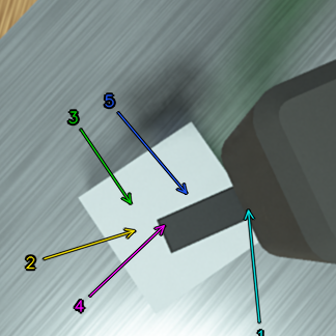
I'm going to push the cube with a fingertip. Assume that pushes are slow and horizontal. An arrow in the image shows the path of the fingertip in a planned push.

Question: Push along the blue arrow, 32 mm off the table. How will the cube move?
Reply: It slides, and turns clockwise by about 20° (seen from above).
